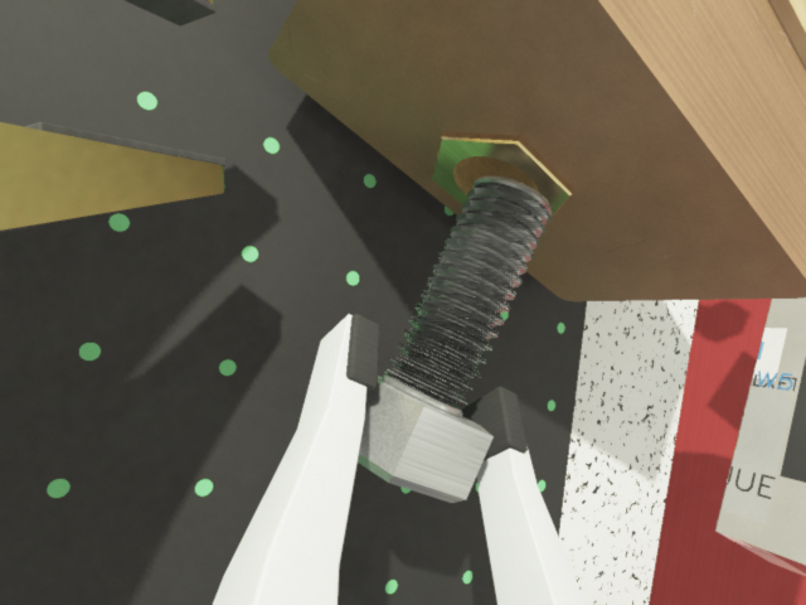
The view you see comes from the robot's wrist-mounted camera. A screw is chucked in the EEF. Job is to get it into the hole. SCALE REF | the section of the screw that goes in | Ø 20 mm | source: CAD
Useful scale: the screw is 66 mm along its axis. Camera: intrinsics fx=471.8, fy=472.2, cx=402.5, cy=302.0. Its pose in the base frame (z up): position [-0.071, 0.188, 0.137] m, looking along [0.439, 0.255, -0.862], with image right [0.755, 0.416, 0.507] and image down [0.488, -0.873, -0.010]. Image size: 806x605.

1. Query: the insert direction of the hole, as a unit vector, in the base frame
[0.00, 1.00, 0.00]
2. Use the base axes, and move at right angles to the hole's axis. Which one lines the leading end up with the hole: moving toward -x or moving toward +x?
-x
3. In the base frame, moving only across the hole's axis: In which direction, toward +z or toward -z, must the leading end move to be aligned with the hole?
-z
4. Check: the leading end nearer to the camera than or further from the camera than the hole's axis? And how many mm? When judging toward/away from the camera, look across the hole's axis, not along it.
nearer, 0.9 mm
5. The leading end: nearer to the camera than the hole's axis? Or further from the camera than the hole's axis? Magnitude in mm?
nearer, 0.9 mm
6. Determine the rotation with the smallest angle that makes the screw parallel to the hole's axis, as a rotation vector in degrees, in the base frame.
[-7, 0, -4]
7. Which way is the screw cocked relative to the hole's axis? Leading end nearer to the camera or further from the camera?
nearer
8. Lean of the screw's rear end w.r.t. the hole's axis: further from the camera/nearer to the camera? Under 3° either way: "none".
further
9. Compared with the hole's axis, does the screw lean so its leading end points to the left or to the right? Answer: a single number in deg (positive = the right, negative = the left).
0.8
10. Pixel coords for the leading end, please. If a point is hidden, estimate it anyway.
[512, 197]
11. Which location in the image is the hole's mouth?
[495, 186]
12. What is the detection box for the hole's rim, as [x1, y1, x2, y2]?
[453, 156, 539, 213]
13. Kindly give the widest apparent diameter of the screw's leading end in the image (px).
79 px
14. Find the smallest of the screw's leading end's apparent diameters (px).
32 px
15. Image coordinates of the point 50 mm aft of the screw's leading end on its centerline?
[421, 397]
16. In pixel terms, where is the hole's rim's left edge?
[453, 170]
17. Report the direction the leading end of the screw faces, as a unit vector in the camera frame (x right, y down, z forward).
[0.43, -0.90, 0.11]
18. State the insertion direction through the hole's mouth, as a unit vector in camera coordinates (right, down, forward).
[0.42, -0.87, 0.26]
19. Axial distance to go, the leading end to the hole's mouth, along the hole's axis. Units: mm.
1.5 mm
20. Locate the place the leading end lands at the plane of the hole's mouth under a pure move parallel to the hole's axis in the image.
[514, 192]
